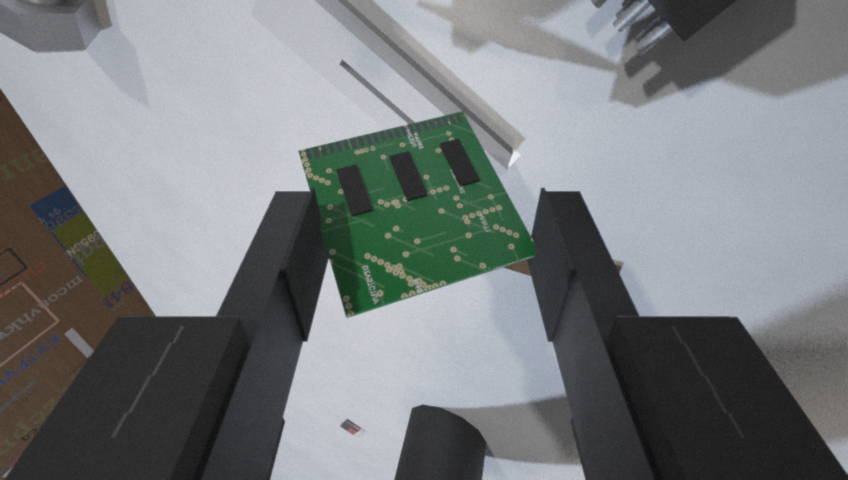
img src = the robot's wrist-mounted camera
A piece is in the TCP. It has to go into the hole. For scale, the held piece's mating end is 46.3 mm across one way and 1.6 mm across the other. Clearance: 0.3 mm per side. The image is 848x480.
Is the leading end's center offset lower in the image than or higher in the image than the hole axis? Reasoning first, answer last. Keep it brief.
Leading end at (383, 131), hole at (396, 109)
Gap along the axis ≈ 29.3 mm
Pushed straight in, it lands at (416, 103)
Its miss has a component of 7.6 px up in the image
Scale that way ≈ 3.05 px/mm
Offset = 7.6 / 3.05 = 2.5 mm
Answer: Higher

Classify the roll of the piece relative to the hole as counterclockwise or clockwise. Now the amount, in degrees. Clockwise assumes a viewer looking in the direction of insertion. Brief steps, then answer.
Across its leading end, its midline runs from (300, 151) to (460, 113)
Matched to the hole, that would run from (305, 110) to (443, 147)
So it's rolled about 35° counterclockwise
Answer: 35 degrees counterclockwise

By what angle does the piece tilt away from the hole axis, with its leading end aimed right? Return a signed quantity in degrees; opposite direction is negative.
-34

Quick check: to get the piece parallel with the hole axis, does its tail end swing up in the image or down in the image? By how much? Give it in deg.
28 degrees up
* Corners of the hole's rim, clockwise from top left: (342, 59), (451, 153), (447, 157), (339, 64)
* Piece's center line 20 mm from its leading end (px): (407, 188)
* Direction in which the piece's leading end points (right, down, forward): [-0.34, -0.83, 0.44]
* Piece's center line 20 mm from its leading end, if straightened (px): (352, 157)
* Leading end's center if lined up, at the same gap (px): (360, 137)
